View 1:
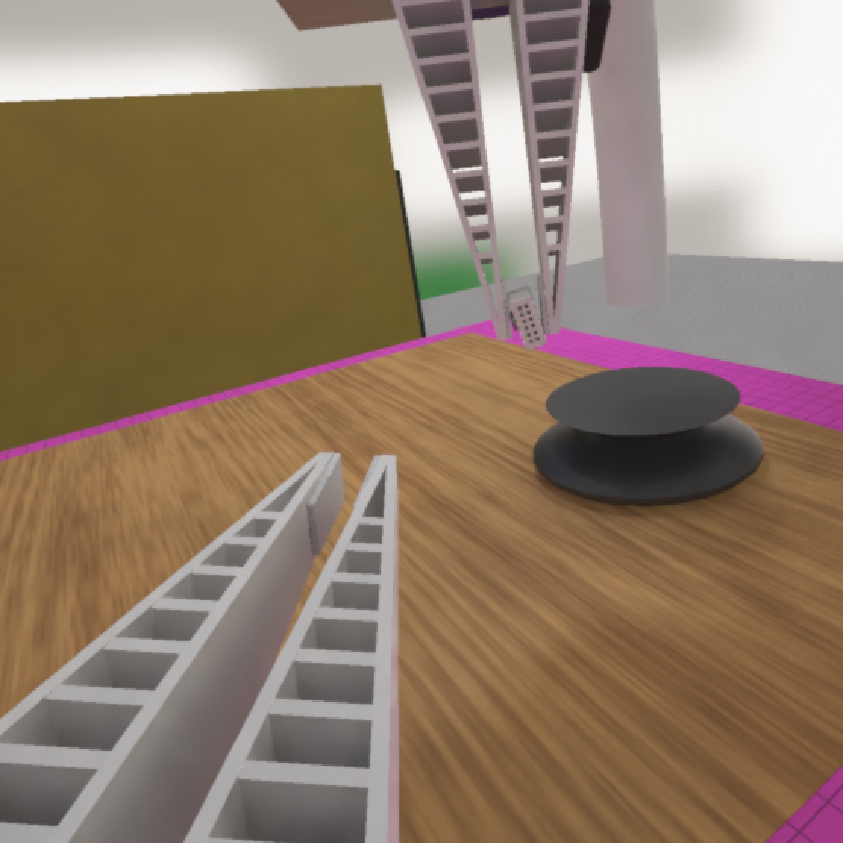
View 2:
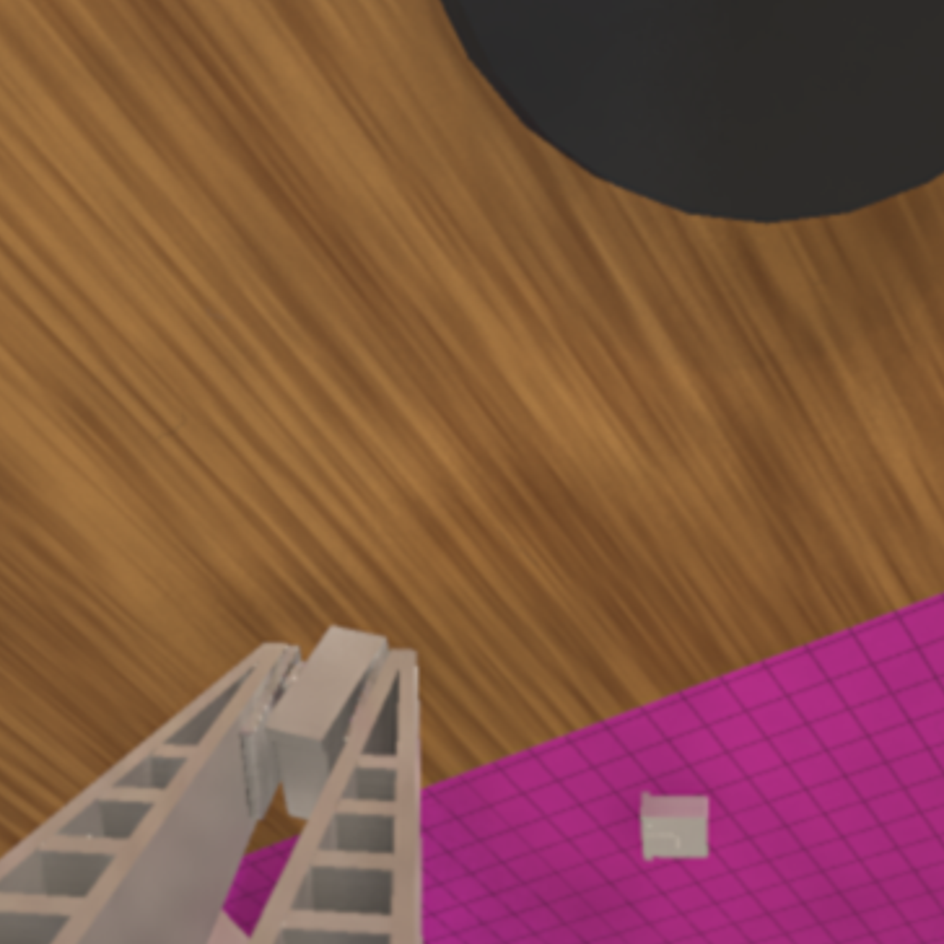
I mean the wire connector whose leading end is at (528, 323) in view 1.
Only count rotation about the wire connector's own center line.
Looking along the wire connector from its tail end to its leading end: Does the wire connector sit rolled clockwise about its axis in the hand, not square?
Yes

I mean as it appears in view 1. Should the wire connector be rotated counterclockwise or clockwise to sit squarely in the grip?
Clockwise
